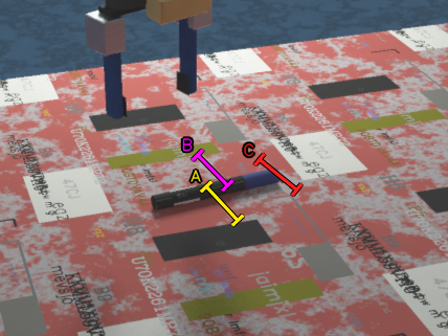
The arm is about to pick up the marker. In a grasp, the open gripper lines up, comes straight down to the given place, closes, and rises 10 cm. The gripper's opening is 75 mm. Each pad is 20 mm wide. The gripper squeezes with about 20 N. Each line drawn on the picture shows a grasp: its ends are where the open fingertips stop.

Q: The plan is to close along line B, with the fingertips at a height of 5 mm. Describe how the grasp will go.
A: A finger hits the marker on the way in.
